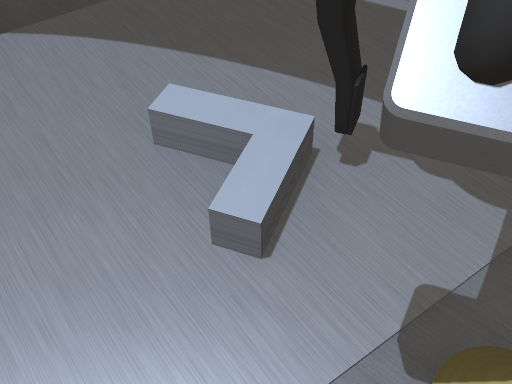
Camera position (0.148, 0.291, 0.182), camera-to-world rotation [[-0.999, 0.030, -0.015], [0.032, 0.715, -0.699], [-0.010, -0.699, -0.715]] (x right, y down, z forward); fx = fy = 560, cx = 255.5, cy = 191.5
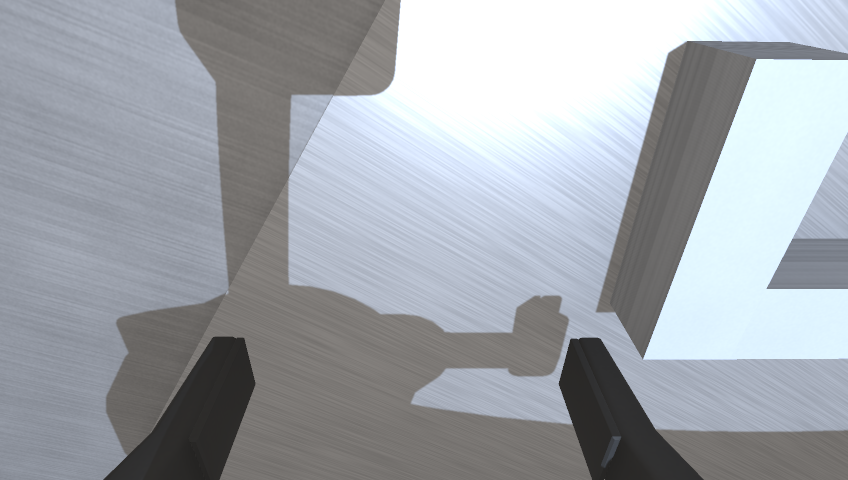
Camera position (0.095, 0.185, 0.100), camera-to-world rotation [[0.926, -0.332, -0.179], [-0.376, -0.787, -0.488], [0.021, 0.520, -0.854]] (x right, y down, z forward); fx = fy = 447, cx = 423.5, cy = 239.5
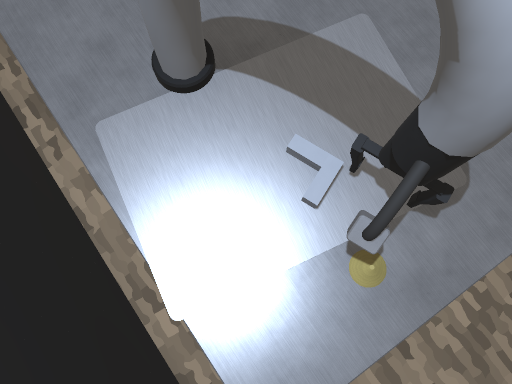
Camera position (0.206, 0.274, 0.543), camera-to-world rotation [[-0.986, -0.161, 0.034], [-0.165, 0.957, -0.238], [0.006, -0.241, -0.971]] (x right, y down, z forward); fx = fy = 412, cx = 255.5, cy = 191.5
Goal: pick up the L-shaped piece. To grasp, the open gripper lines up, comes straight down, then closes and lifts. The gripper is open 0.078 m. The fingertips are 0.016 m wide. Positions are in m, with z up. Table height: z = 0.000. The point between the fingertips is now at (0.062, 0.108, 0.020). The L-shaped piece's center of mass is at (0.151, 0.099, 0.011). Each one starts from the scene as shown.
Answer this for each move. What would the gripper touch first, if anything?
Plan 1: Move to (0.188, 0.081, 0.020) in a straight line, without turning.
The L-shaped piece
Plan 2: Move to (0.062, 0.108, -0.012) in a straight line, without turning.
The table
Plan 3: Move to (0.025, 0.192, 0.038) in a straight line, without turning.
Nothing
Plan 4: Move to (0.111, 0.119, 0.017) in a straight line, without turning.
The L-shaped piece
